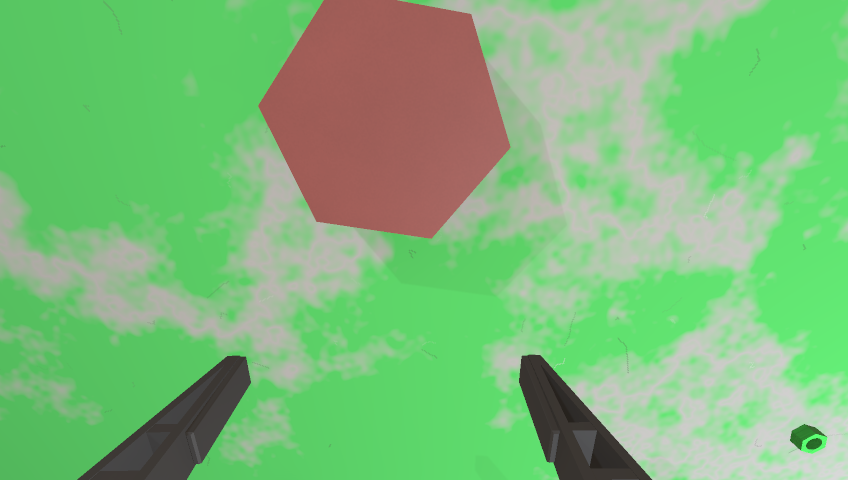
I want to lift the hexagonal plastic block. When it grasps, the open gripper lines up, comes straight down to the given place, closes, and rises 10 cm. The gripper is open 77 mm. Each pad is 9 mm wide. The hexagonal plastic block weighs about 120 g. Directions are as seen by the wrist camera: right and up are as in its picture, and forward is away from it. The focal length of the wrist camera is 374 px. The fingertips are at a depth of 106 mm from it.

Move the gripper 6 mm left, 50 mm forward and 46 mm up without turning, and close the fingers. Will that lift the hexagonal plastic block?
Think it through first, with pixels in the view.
Open fingertips: (292, 217) and (475, 216)
Their height above the table: 9 mm
Way in: clear.
The fingers overlap it by 18 mm from their tips.
They meet a corner or a slope.
That's too steep for friction to hold.
Answer: No.

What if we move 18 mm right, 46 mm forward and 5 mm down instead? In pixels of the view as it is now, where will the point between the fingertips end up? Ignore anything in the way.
(440, 340)

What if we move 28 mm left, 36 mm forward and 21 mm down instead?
(321, 390)

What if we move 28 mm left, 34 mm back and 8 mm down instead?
(223, 468)

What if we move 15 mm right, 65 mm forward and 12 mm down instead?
(432, 346)

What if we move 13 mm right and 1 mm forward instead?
(430, 367)

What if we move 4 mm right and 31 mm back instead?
(390, 421)
